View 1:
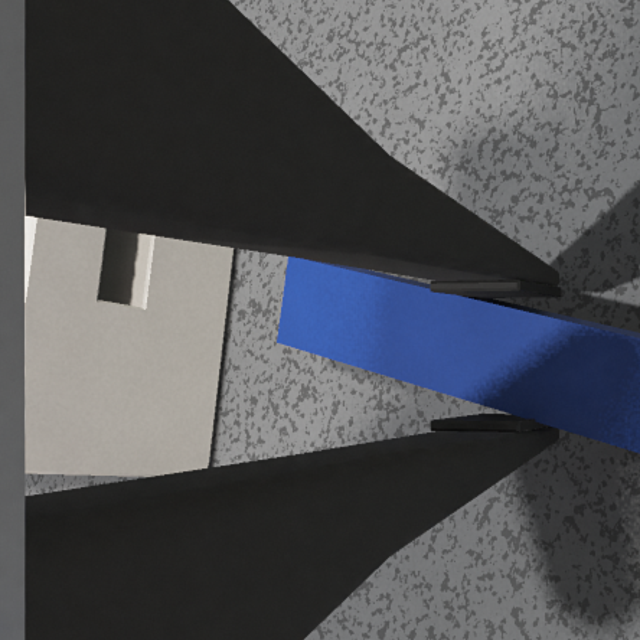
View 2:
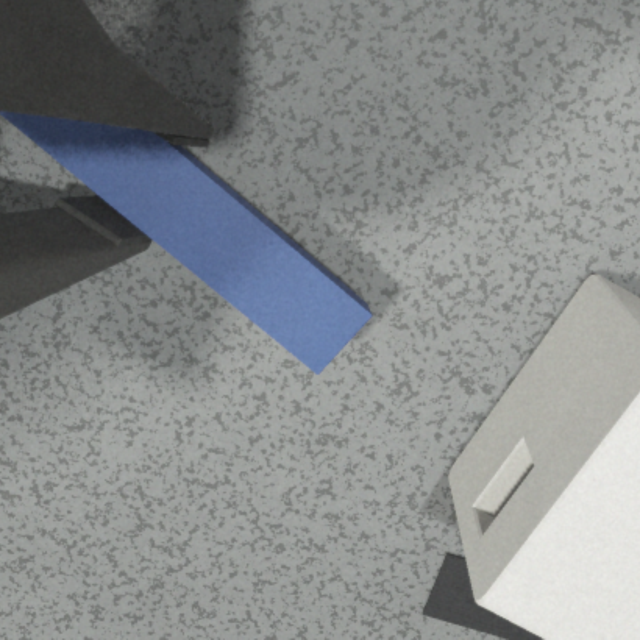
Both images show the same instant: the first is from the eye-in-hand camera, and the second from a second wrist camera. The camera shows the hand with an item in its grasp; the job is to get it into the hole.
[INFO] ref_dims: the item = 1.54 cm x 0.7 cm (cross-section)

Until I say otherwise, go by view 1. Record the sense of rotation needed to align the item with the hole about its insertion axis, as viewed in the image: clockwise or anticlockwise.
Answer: clockwise
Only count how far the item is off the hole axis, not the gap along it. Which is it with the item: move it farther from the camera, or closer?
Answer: Move it closer to the camera, 7 mm.
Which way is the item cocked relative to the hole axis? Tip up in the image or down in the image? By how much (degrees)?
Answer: 11 degrees up
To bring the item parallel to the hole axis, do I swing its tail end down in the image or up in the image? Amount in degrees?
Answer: 11 degrees up
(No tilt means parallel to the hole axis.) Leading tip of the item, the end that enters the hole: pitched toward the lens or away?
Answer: Away
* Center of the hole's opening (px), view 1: (127, 259)
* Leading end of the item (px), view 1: (298, 300)
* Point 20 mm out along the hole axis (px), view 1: (193, 254)
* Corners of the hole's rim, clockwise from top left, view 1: (110, 209), (154, 220), (143, 307), (99, 299)
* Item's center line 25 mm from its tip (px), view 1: (396, 326)
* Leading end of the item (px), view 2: (343, 339)
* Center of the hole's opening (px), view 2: (501, 487)
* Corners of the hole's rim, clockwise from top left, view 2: (522, 439), (532, 466), (480, 535), (473, 506)
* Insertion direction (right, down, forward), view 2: [0.87, 0.49, 0.09]
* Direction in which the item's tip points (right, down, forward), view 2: [0.75, 0.65, 0.14]
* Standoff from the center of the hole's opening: 39 mm
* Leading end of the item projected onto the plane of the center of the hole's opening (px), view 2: (514, 433)
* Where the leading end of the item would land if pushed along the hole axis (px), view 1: (164, 304)
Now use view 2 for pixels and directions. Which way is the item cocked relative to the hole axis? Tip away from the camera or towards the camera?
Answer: Away
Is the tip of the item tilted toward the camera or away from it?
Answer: away
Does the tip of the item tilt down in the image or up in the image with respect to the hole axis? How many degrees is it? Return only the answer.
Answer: 10 degrees down
